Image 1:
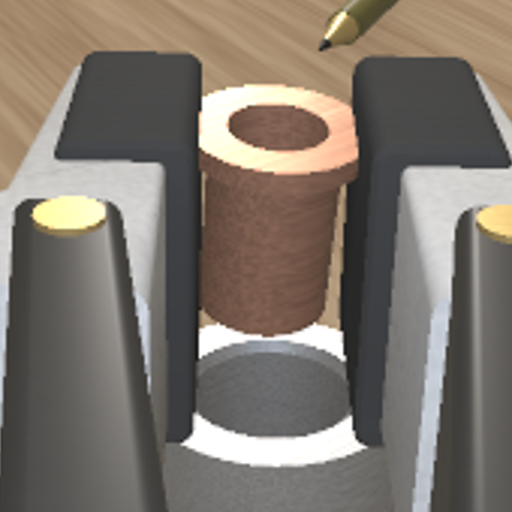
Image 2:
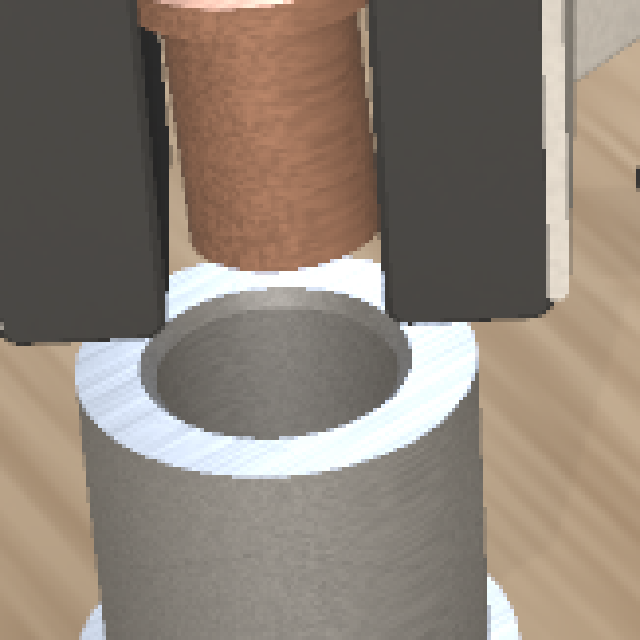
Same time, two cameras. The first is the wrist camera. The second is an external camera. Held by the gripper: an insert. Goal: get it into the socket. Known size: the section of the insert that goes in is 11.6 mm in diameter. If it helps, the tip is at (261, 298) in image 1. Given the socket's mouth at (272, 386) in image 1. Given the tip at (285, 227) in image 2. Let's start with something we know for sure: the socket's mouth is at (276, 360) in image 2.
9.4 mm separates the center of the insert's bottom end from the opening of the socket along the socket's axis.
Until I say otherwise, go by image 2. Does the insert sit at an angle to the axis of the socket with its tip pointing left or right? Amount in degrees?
3° right
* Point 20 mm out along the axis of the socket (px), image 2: (253, 73)
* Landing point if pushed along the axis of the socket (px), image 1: (259, 386)
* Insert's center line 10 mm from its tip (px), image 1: (270, 204)
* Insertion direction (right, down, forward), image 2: [0.02, 0.75, 0.66]
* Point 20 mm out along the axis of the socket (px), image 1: (278, 193)
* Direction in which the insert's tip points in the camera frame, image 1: [-0.07, 0.84, 0.54]

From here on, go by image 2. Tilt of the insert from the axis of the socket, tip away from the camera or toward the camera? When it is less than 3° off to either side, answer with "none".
Toward
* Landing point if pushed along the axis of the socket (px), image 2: (295, 359)

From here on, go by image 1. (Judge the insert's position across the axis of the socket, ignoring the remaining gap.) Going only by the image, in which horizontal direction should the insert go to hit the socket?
Rightward

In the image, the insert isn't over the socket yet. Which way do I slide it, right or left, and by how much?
Right, 1.2 mm
